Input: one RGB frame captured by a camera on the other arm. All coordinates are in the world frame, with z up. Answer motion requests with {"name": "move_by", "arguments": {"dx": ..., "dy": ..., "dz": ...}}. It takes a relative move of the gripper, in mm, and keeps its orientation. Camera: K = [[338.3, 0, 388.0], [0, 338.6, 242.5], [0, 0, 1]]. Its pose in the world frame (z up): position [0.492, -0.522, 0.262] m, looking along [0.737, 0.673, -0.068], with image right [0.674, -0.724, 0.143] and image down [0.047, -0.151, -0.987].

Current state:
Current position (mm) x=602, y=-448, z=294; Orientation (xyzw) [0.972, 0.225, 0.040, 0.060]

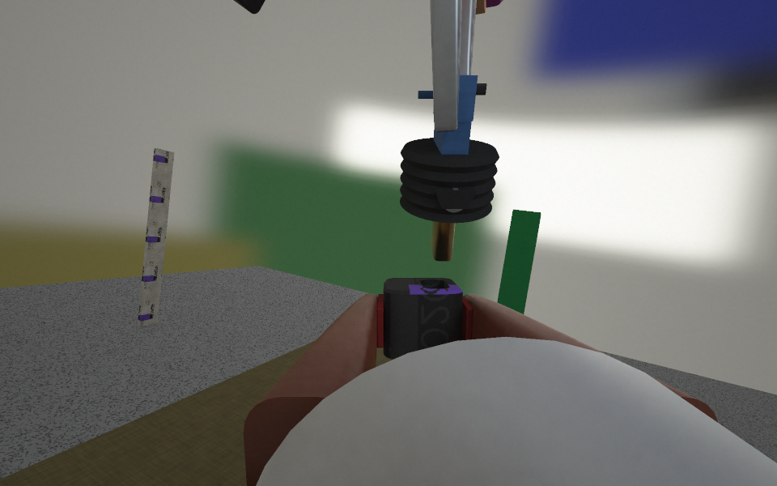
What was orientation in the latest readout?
[0.972, 0.225, 0.040, 0.060]
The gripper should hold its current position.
{"name": "move_by", "arguments": {"dx": 0, "dy": 0, "dz": 0}}
